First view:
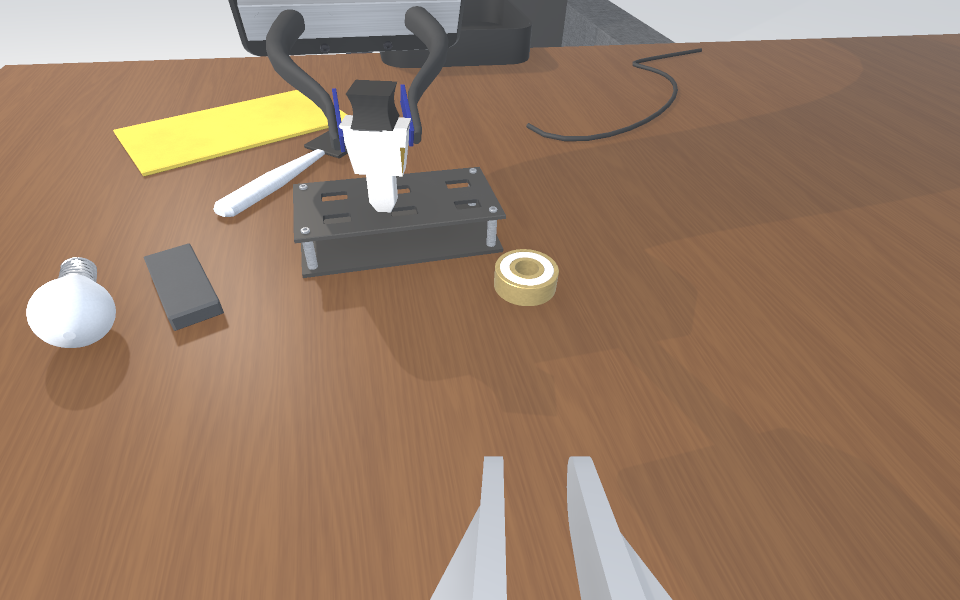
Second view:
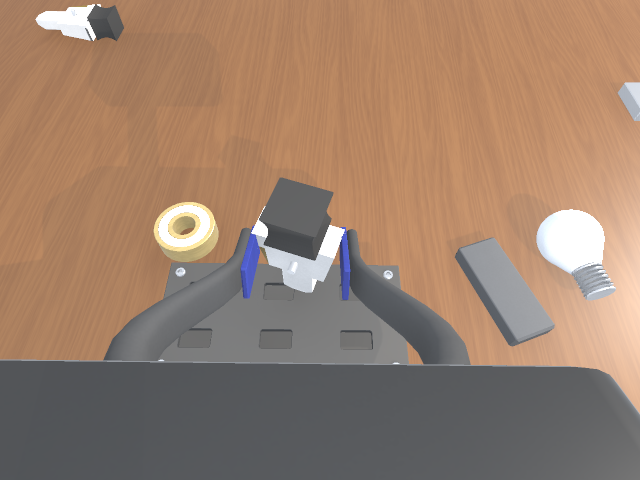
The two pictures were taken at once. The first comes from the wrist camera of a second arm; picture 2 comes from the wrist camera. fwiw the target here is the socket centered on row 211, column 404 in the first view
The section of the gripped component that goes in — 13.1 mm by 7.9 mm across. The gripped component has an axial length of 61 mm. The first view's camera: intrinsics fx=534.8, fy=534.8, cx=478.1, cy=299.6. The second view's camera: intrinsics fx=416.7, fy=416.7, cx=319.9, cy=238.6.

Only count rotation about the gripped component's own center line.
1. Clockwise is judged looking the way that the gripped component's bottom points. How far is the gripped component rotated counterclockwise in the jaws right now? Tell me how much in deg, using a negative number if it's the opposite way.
-18.3
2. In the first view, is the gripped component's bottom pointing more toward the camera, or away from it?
Away
